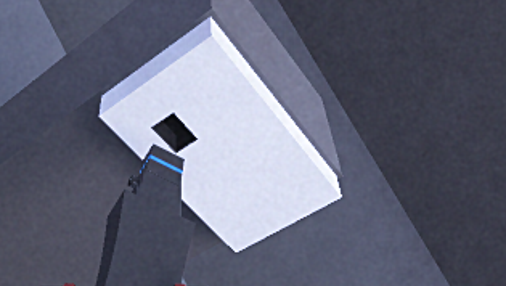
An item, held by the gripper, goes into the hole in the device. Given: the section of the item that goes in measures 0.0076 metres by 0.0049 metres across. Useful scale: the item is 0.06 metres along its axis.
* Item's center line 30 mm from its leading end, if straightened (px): (161, 257)
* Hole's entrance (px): (174, 133)
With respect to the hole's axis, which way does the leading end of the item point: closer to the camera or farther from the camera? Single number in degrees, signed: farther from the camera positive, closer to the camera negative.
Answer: 2
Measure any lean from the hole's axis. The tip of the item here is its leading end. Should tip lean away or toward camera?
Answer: toward
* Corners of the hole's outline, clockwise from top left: (152, 127), (173, 113), (196, 139), (175, 152)
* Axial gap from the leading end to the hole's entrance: 10 mm
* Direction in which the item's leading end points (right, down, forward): [0.14, -0.67, 0.73]
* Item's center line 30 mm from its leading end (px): (144, 252)
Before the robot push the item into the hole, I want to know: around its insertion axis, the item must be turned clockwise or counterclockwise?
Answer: Clockwise
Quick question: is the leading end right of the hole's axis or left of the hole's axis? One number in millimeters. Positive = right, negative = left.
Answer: -2
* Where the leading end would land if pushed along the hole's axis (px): (164, 132)
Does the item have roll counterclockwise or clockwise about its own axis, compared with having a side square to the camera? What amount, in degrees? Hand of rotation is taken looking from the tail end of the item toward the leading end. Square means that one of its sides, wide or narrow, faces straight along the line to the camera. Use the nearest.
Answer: Clockwise, 18°
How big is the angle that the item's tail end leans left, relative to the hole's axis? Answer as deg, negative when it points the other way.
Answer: 6
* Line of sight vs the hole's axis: 35°
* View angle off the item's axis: 35°
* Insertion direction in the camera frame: [0.04, -0.70, 0.71]
